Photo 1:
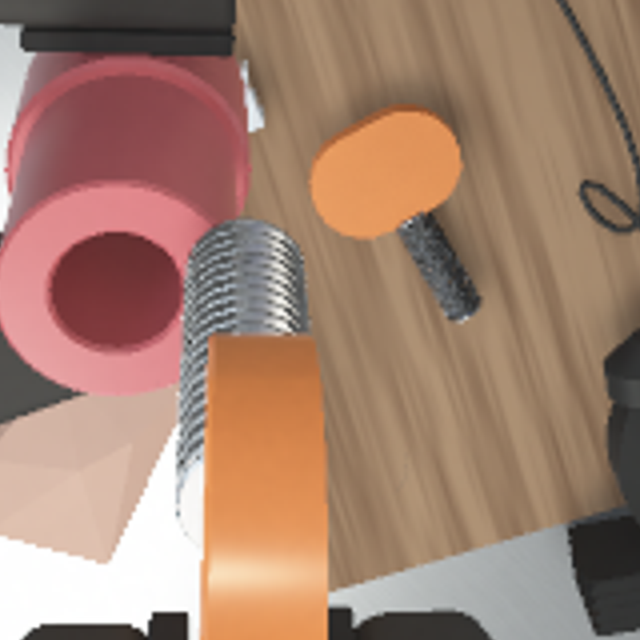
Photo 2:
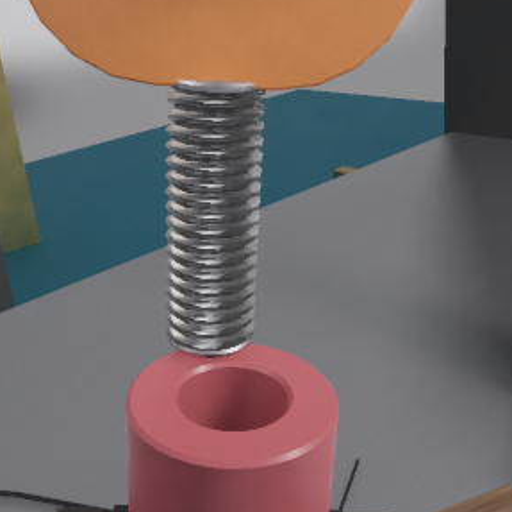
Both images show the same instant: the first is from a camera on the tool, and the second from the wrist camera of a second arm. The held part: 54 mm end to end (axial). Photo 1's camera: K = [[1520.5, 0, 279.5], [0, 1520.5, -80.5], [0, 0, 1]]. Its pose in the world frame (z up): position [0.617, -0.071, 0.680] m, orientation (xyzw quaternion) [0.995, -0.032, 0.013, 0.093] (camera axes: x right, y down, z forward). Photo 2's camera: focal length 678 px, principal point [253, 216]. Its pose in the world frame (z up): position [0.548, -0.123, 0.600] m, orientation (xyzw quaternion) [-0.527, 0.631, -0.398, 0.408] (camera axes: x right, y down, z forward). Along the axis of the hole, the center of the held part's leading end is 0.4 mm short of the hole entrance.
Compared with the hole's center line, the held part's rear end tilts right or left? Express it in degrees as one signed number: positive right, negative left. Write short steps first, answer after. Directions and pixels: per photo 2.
Tip at [209, 335]
30 mm back along its center line: [217, 61]
If it were straight, that would be at [215, 61]
The difference has a component of 1.9 px right
At about 10.35 px/mm, that's 1.9 / 10.35 = 0.2 mm
Its rear end leans asin(0.2 / 30) = 0° that way
So: 0
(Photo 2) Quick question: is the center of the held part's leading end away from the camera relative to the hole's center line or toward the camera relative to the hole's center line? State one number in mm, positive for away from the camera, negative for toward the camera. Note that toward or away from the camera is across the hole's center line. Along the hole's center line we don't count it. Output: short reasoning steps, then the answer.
Photo 2: tip at [209, 335], hole at [232, 393]
Photo 1: tip at [244, 268], hole at [116, 293]
Let g be the gap along the axis, d the offset away from photo 2's camera, and s the offset to the right in photo 2
s ≈ -2.5 mm
In photo 2 it looks 6.2 mm out along the axis: 0.83 g + 0.56 d + 0.01 s = 6.2
In photo 1 it looks 10.2 mm across the axis (right is positive): 1.0 d + 0.09 s = 10.2
Solving: g = 0.5 mm, d = 10.4 mm
So: 10.4
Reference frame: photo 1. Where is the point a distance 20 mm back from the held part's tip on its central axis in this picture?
[247, 422]
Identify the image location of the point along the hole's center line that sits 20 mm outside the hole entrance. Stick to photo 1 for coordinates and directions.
[102, 448]
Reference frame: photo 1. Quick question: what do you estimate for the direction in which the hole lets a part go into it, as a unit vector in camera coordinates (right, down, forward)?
[-0.05, -0.31, 0.95]
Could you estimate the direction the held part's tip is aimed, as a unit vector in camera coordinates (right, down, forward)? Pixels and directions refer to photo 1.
[-0.03, -0.32, 0.95]
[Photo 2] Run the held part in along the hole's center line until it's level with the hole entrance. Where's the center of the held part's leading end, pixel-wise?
[209, 339]
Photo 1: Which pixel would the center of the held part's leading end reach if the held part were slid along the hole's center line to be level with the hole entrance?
[244, 265]
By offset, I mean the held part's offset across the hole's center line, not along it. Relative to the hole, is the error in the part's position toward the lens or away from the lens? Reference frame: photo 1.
Toward the lens
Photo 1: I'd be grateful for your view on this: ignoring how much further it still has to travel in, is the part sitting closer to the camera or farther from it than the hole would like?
closer
